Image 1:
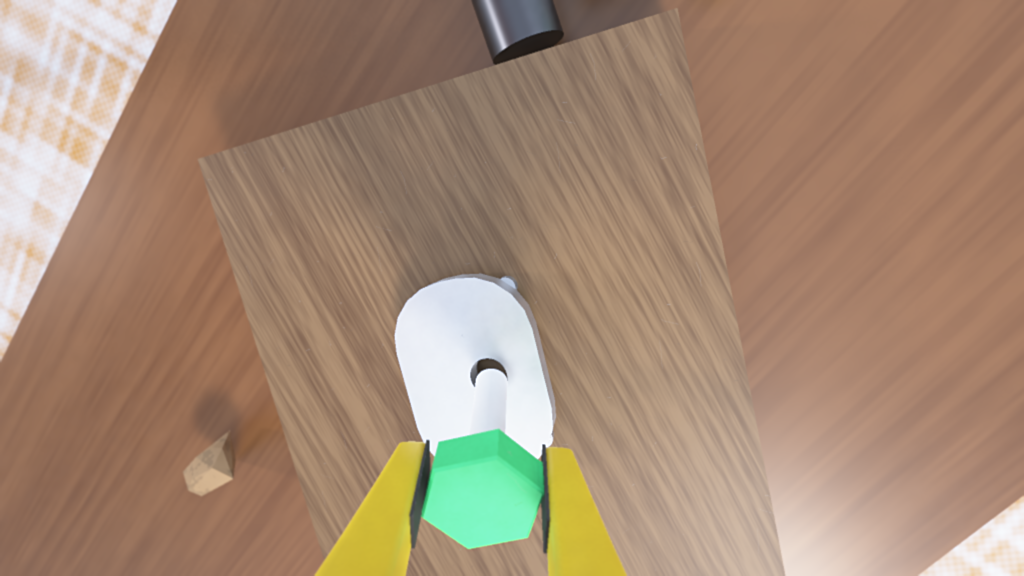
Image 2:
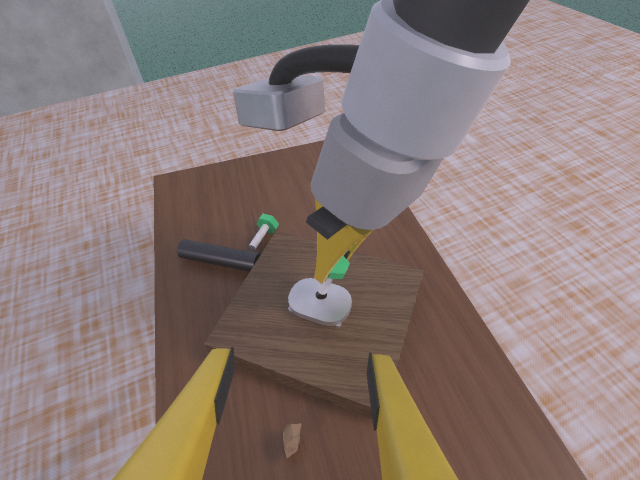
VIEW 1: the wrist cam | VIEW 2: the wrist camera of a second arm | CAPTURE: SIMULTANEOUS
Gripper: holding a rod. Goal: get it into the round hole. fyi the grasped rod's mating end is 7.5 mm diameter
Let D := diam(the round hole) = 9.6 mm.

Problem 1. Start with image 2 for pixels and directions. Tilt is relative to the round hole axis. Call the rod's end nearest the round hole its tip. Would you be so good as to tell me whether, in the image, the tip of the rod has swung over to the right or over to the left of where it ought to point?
It has swung 18° over to the left.

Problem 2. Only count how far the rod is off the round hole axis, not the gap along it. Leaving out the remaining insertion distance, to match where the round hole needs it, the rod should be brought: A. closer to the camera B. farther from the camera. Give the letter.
A

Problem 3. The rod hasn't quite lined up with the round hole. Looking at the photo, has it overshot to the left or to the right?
It has overshot to the right.

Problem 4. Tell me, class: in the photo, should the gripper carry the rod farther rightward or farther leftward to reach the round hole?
It should carry it farther leftward.
